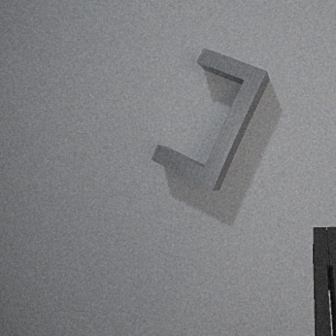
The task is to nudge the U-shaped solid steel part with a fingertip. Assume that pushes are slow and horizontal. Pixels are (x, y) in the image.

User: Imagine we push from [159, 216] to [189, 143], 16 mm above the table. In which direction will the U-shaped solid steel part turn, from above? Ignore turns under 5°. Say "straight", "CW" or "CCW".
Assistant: CW
